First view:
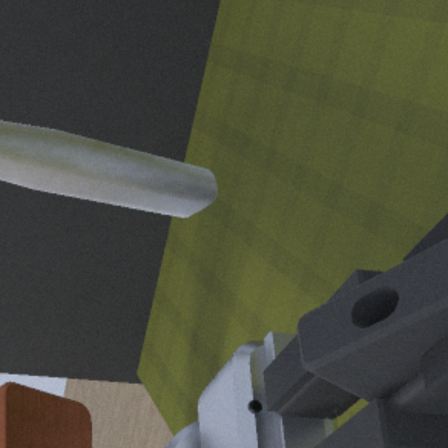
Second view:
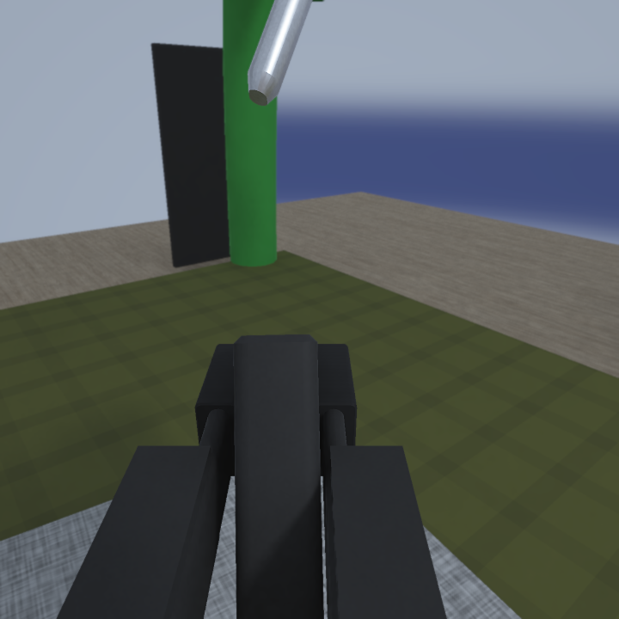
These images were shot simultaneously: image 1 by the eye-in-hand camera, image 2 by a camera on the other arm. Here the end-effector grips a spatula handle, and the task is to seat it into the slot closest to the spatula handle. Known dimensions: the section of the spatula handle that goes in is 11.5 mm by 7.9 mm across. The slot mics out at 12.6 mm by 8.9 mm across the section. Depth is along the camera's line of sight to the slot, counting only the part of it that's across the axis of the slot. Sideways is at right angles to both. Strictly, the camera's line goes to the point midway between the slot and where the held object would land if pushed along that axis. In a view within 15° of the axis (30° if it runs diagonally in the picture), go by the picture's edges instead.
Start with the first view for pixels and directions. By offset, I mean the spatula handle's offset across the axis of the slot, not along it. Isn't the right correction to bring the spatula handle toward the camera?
Yes
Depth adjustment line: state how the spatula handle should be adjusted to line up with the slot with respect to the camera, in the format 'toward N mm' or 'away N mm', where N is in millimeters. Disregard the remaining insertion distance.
toward 5 mm
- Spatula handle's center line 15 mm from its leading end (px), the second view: [277, 44]
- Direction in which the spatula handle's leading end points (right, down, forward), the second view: [-0.32, 0.94, -0.10]
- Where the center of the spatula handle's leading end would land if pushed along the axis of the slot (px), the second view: [261, 337]
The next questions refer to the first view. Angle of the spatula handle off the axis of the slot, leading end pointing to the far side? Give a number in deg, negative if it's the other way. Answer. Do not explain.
17
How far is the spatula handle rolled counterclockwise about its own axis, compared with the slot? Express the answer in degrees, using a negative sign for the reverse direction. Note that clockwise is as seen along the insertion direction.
0
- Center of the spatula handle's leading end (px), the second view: [258, 97]
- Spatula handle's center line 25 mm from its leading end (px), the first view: [128, 178]
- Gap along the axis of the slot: 59 mm
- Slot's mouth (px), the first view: [374, 307]
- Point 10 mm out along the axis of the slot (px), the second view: [279, 296]
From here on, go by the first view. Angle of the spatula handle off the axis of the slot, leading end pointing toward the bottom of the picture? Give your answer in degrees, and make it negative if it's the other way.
-11
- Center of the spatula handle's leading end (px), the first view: [204, 195]
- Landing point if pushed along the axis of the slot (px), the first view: [364, 296]
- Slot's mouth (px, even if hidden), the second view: [279, 337]
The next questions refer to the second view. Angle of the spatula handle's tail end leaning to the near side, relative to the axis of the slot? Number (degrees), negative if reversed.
0
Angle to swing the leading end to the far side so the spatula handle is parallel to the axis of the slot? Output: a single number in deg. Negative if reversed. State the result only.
0
